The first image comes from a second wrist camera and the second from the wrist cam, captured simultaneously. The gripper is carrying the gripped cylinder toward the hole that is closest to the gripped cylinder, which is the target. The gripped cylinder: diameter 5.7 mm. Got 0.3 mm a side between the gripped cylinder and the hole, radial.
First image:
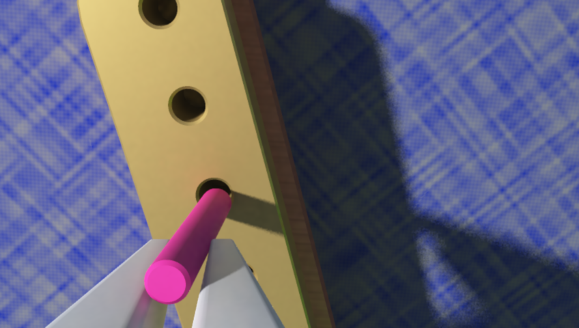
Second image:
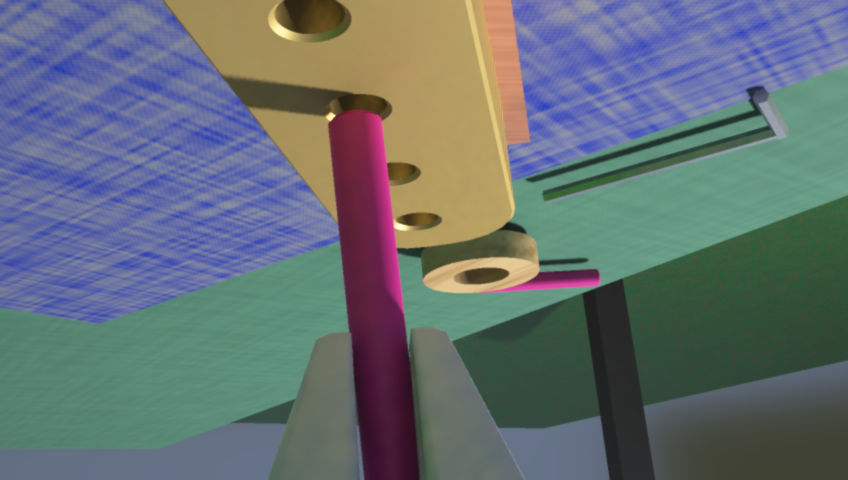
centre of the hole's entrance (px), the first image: (214, 195)
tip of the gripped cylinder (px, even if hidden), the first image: (216, 202)
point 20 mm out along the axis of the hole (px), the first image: (202, 237)
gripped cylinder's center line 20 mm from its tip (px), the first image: (198, 232)
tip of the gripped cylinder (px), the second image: (354, 118)
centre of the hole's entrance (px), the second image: (358, 110)
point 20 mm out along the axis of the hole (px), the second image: (369, 288)
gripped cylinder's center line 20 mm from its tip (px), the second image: (374, 303)
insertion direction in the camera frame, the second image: [-0.08, -0.94, 0.33]
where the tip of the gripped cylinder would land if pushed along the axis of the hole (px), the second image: (353, 107)
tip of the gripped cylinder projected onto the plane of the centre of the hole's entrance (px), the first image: (217, 200)
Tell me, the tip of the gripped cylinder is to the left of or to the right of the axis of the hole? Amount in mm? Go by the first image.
right, 0.7 mm
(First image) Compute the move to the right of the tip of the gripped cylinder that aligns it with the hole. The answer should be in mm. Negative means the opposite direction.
-0.7
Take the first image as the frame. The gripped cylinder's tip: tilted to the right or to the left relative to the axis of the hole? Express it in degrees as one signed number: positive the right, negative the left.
+4
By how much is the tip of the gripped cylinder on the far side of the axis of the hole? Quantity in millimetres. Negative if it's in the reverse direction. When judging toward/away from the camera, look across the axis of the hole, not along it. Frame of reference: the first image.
+0.7
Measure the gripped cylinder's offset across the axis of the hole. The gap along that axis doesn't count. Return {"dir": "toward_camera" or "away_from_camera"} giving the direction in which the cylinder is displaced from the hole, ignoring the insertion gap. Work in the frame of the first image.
{"dir": "away_from_camera"}
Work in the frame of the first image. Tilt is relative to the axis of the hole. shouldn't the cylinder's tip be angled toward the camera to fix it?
yes
